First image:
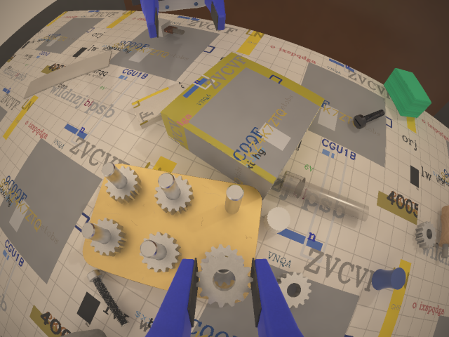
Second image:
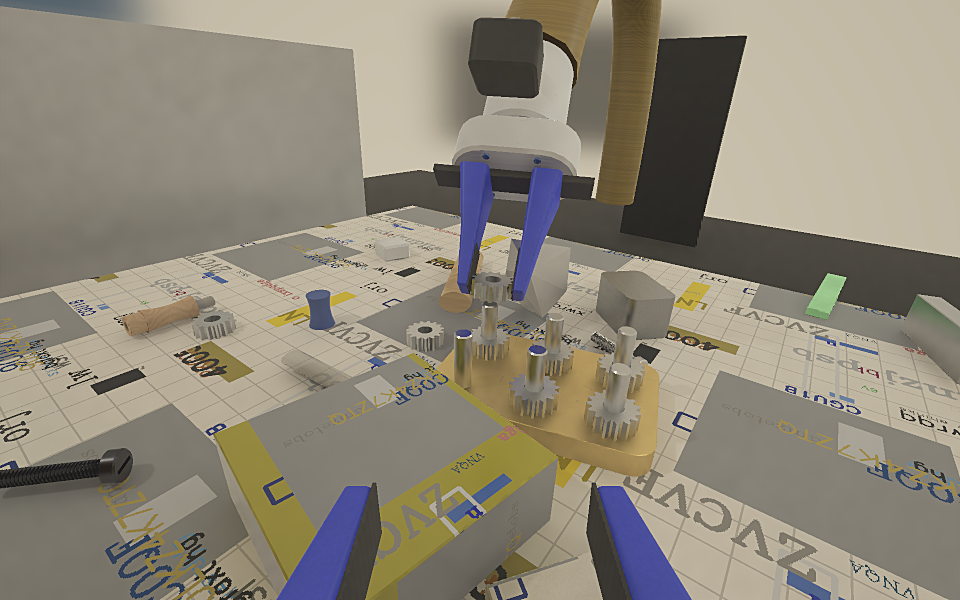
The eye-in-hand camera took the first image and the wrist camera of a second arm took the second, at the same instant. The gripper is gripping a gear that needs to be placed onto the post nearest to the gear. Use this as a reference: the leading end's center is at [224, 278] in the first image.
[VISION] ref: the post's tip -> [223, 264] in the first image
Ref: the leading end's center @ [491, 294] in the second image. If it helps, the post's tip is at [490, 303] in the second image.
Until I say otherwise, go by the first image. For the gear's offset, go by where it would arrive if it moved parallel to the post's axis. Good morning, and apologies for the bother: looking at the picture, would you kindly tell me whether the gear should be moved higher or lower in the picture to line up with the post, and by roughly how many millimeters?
Higher, by 7.5 mm
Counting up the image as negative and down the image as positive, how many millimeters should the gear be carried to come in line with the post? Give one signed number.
-7.5 mm
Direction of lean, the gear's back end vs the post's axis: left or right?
left
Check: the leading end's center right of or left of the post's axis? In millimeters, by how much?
right, 0.6 mm
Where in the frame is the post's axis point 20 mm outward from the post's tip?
[223, 264]
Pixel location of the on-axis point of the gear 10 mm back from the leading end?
[224, 280]
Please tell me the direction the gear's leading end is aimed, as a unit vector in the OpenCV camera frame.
[0.02, 0.41, 0.91]
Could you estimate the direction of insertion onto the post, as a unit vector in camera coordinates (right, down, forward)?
[-0.02, 0.43, 0.90]
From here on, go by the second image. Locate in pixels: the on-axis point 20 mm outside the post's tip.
[491, 273]
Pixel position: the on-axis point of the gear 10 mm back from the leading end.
[492, 280]
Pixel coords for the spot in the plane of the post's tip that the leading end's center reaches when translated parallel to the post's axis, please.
[491, 298]
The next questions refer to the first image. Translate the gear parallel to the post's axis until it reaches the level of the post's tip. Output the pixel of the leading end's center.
[224, 278]
